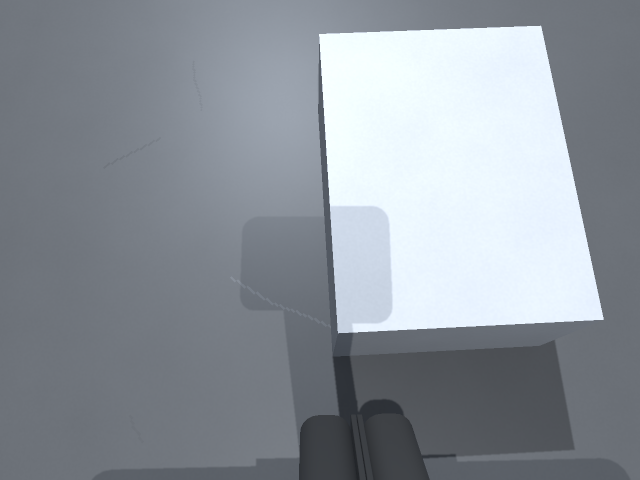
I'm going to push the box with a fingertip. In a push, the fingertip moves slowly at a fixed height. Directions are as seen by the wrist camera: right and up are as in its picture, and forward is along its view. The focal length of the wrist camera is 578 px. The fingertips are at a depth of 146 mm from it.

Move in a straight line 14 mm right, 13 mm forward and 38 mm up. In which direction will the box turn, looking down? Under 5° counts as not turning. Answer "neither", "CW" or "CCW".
neither

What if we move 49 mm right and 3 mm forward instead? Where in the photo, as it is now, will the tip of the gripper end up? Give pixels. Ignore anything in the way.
(545, 427)

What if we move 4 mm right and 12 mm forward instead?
(370, 417)
